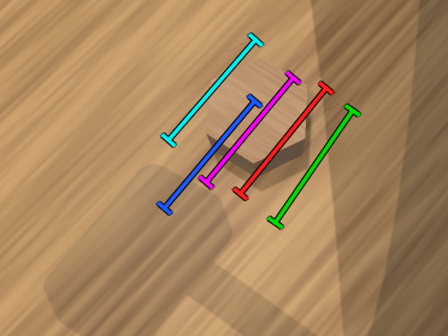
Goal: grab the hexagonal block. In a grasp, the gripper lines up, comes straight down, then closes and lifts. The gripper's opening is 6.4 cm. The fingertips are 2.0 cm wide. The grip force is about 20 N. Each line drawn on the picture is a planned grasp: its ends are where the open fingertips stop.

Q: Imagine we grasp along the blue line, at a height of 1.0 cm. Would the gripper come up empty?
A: Yes
